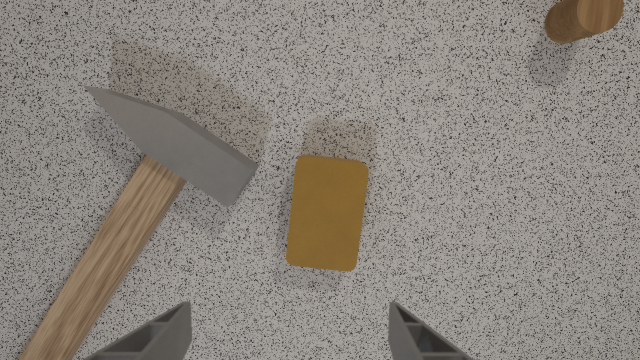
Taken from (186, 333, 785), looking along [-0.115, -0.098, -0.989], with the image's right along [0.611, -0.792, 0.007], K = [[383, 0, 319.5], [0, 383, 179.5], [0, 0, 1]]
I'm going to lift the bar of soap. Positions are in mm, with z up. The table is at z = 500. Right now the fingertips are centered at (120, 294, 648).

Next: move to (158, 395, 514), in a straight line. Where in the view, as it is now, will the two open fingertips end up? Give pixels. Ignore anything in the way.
(165, 98) and (275, 99)

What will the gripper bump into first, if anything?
The hammer

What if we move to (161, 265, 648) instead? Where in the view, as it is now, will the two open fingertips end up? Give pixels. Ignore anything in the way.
(317, 285) and (516, 286)

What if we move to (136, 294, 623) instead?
(230, 265) and (401, 265)

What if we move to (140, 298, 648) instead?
(214, 277) and (415, 277)

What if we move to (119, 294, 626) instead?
(206, 297) and (378, 297)

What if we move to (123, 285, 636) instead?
(224, 312) and (406, 313)
